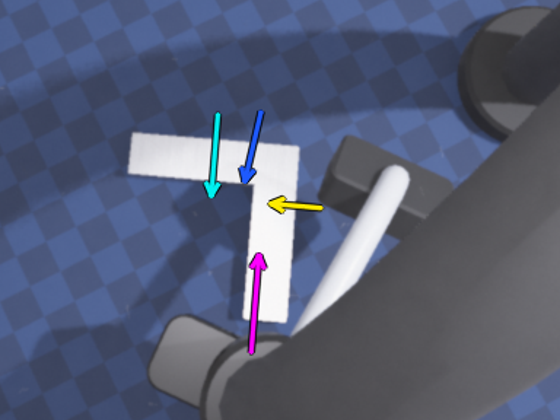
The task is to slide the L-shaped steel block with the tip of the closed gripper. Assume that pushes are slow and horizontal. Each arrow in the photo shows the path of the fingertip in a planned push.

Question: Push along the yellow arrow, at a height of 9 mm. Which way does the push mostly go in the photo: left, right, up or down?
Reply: left

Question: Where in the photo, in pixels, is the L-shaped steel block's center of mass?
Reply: (238, 201)

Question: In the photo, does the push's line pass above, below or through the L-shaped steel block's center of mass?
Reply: Through it

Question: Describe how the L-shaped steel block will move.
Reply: It slides along with almost no turn.
